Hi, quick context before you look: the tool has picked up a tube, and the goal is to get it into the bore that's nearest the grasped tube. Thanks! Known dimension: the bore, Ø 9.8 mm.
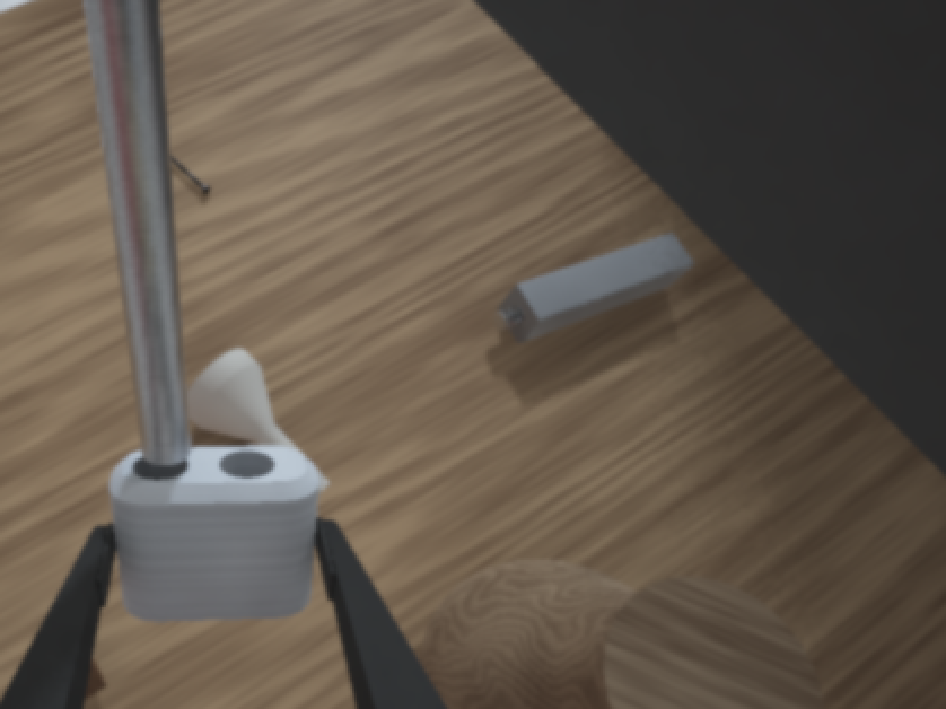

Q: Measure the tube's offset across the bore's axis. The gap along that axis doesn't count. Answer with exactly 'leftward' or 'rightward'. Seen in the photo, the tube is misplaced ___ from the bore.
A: rightward
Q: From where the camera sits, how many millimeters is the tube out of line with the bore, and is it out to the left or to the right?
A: 1.2 mm, to the right
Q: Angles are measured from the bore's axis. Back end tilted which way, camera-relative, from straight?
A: Toward the camera.
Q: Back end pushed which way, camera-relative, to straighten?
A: Away from the camera.
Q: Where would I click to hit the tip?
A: (166, 450)
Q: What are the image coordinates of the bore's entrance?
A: (160, 465)
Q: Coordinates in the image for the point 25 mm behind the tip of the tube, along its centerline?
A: (152, 313)
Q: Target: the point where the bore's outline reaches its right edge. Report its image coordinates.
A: (188, 464)
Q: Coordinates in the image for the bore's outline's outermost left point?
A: (132, 467)
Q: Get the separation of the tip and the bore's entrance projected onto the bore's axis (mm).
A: 2.5
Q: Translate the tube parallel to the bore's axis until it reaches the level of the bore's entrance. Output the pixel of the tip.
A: (167, 463)
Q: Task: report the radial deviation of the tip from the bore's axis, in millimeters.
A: 1.4
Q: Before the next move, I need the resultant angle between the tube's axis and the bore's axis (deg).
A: 7.2
